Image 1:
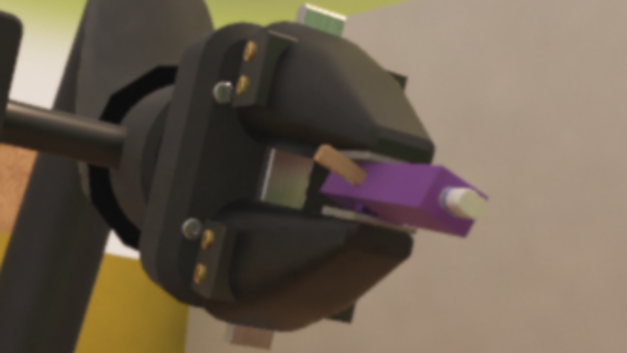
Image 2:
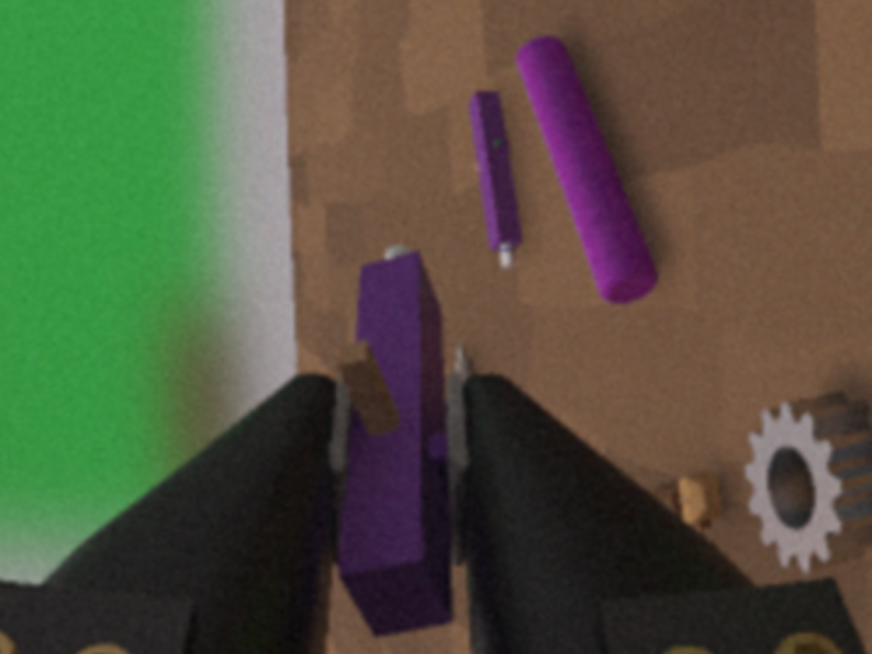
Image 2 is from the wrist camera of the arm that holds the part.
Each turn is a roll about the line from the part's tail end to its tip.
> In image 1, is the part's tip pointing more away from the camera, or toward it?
Toward
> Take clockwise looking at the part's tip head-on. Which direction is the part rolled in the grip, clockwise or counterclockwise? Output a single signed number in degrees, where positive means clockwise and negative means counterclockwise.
18.2
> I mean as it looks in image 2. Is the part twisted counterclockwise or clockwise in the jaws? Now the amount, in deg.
Counterclockwise, 18.2 deg
